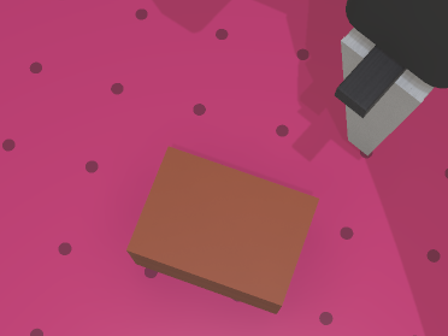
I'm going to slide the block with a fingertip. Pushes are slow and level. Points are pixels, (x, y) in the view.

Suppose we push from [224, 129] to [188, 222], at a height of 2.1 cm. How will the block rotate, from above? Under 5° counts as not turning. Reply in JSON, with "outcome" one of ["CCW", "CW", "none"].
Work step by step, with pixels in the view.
In the view, it goes mostly down.
The center of mass is at [223, 232].
The push's line passes left of the center of mass.
Pushing down, left of the center of mass, turns it counterclockwise.
Answer: {"outcome": "CCW"}
